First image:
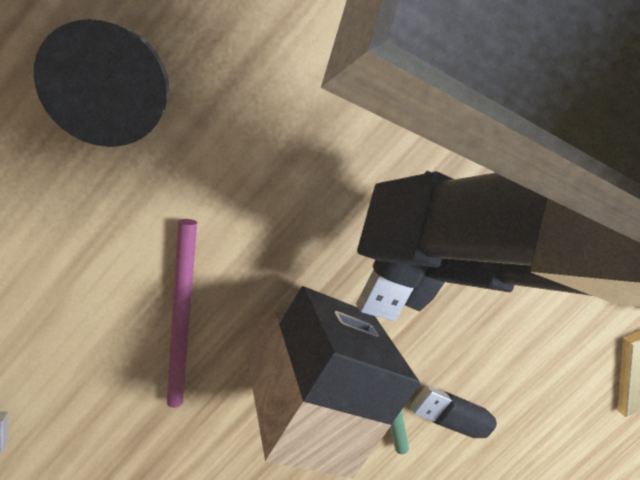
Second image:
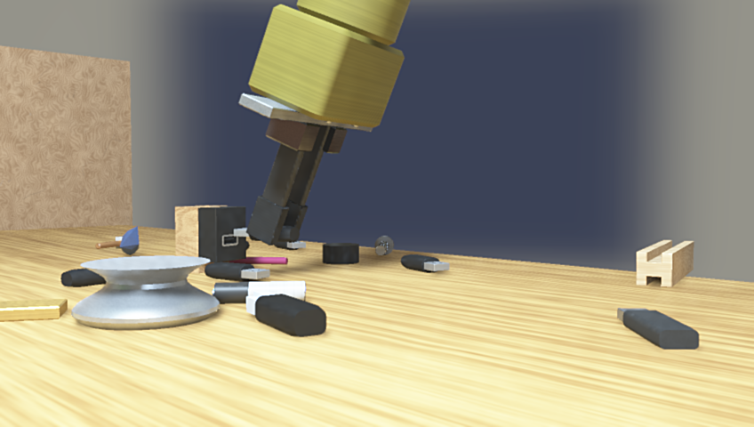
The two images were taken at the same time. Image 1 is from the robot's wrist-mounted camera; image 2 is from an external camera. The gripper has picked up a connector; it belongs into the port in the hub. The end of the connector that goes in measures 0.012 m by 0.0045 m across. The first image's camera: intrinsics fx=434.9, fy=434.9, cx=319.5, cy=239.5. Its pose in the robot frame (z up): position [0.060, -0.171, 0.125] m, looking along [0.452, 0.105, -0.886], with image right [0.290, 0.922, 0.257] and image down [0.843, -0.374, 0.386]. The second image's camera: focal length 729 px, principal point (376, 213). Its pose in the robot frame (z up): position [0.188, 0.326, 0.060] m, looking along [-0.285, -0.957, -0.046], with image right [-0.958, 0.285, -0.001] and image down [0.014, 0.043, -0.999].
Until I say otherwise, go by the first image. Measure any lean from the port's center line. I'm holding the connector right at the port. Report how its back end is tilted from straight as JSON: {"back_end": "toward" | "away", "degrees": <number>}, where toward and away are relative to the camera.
{"back_end": "toward", "degrees": 3}
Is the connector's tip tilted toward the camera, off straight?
No.
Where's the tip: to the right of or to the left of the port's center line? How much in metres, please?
right, 0.0028 m
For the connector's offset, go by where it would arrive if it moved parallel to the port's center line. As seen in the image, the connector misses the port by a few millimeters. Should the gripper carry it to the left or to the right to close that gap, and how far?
To the left, 2.8 mm
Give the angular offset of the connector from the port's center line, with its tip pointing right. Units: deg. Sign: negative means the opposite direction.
+5
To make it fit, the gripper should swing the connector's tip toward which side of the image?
Left
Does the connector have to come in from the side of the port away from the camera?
No
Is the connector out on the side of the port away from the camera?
No
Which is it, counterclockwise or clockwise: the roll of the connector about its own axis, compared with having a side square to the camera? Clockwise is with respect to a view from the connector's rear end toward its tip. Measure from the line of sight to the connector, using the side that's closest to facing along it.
counterclockwise
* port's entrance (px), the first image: (356, 323)
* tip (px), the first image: (375, 313)
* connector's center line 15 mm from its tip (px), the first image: (399, 268)
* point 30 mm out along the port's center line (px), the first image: (410, 240)
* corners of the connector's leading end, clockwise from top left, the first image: (355, 304), (389, 313), (395, 321), (360, 312)
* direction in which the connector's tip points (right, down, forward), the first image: [-0.41, 0.88, 0.26]
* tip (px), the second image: (239, 232)
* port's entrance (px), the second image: (230, 240)
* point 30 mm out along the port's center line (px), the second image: (265, 242)
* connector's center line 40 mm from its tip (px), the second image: (291, 234)
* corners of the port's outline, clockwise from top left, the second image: (223, 236), (236, 235), (236, 243), (223, 244)
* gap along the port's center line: 0.0075 m
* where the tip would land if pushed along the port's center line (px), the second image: (230, 231)
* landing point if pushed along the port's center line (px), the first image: (361, 333)
